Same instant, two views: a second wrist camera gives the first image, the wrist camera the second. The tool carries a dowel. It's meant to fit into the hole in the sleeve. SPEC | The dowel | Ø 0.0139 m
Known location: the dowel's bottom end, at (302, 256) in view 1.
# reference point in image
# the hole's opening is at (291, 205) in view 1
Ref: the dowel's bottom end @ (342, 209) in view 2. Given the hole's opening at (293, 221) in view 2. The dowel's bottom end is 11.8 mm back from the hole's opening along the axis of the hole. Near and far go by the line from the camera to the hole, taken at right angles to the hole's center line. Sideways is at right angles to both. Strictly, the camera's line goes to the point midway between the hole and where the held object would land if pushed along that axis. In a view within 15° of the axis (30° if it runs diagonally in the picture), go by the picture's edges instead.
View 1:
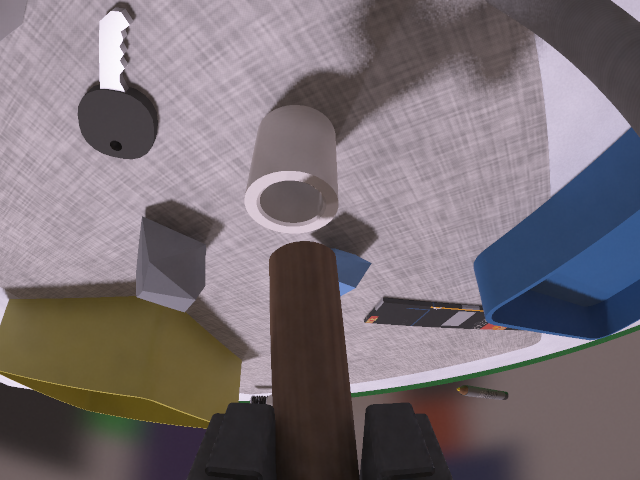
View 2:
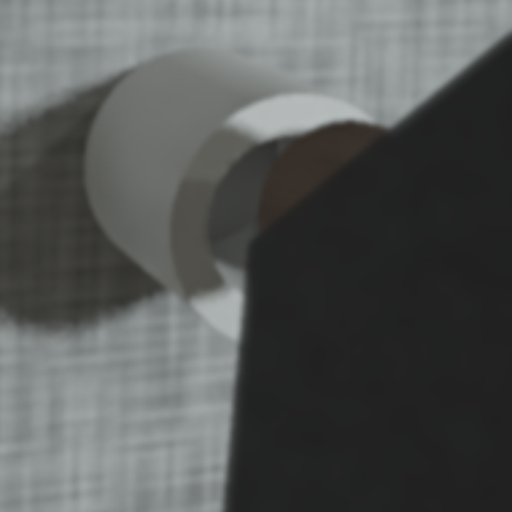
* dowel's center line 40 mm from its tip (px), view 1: (316, 457)
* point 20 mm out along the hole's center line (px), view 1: (286, 284)
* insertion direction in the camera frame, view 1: [0.00, -0.81, 0.58]
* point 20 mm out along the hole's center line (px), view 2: (396, 286)
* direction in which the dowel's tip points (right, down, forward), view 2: [-0.40, -0.05, 0.92]
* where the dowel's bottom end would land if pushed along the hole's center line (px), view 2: (284, 176)
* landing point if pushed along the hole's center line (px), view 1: (303, 213)
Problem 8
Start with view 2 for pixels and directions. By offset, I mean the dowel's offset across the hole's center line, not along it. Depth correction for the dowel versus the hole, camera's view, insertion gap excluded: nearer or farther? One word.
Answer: farther
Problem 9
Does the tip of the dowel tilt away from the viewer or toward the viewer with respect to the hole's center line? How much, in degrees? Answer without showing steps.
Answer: away, 5°
